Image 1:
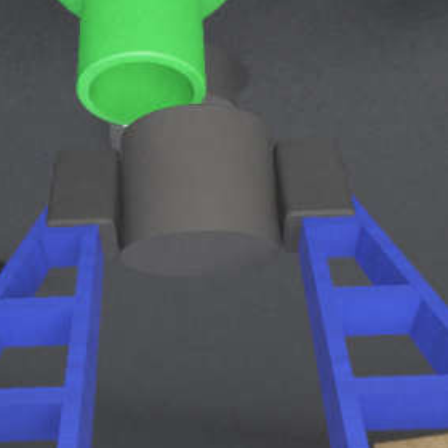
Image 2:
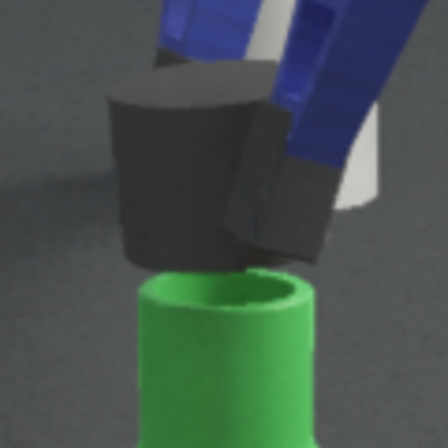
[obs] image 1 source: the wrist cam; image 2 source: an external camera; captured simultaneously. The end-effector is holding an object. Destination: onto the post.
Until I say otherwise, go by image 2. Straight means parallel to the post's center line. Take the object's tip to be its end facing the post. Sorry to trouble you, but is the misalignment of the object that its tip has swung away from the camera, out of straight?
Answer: Yes
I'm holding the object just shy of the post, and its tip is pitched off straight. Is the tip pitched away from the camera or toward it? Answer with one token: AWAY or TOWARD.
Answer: AWAY
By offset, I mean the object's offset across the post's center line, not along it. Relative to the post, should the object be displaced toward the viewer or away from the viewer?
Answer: Away from the viewer
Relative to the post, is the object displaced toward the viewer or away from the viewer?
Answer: Toward the viewer
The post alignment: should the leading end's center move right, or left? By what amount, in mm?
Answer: 0 mm
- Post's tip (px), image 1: (141, 93)
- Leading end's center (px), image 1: (195, 139)
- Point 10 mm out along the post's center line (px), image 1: (141, 144)
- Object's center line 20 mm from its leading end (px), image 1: (200, 253)
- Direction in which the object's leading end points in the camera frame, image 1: [-0.02, -0.92, 0.39]
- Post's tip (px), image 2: (225, 288)
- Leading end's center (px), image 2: (227, 246)
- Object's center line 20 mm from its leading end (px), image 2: (211, 86)
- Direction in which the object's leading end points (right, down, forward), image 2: [0.06, 0.93, 0.36]
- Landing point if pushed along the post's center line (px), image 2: (227, 306)
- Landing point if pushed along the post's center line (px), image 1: (194, 101)
